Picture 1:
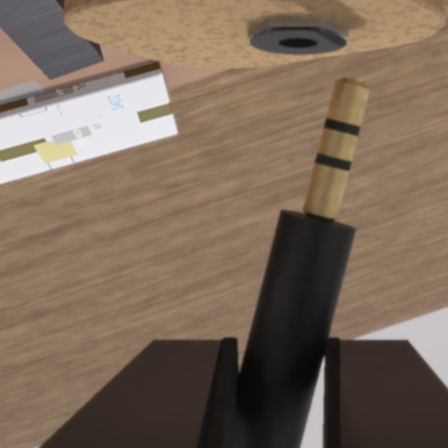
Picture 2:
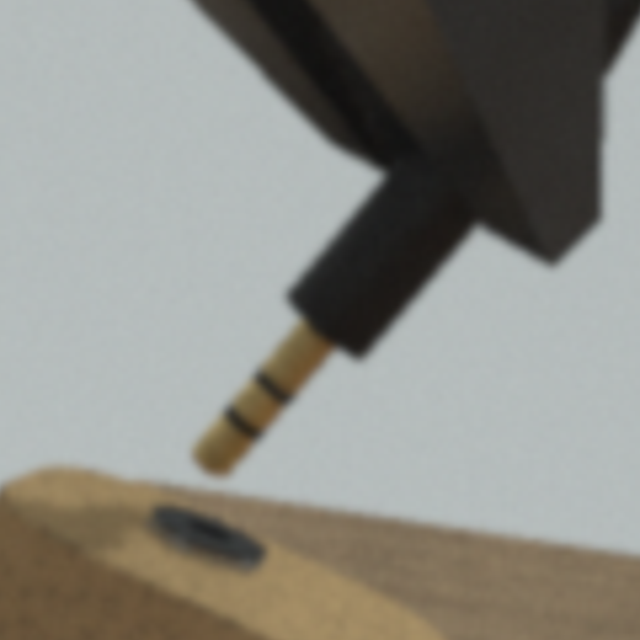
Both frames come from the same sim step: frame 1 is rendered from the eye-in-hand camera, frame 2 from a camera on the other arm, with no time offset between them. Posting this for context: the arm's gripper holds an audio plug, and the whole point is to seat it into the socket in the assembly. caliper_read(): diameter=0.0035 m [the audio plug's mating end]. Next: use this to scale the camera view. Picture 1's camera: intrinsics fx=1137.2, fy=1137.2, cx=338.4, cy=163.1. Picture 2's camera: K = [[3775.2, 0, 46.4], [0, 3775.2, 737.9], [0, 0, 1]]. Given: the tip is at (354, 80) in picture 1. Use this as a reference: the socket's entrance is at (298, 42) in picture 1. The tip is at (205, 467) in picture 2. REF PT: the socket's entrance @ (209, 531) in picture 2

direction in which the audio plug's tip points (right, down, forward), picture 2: [-0.61, 0.72, 0.33]
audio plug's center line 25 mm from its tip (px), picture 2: (421, 213)
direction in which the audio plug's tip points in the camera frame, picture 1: [0.25, -0.97, -0.02]
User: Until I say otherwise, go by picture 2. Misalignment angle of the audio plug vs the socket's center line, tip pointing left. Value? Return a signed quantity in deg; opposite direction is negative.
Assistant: +17
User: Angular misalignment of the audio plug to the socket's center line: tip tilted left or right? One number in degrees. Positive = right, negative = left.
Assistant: -17
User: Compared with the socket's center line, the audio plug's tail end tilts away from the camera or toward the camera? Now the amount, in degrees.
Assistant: toward, 3°
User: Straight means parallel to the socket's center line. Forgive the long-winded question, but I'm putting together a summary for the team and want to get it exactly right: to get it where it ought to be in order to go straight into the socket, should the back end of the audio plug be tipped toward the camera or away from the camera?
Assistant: Away
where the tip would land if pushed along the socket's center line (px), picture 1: (353, 49)
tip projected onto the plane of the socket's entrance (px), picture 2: (190, 504)
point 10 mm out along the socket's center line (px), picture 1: (297, 145)
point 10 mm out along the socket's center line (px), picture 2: (261, 407)
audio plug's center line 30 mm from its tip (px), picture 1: (278, 377)
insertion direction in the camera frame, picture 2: [-0.36, 0.88, 0.29]
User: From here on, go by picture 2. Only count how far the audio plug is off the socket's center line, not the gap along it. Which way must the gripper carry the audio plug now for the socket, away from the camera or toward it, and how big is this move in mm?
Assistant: Toward the camera, 5.6 mm.
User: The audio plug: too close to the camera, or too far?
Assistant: Too far
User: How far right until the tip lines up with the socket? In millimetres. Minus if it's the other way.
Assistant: +2.1
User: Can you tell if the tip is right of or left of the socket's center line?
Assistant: left
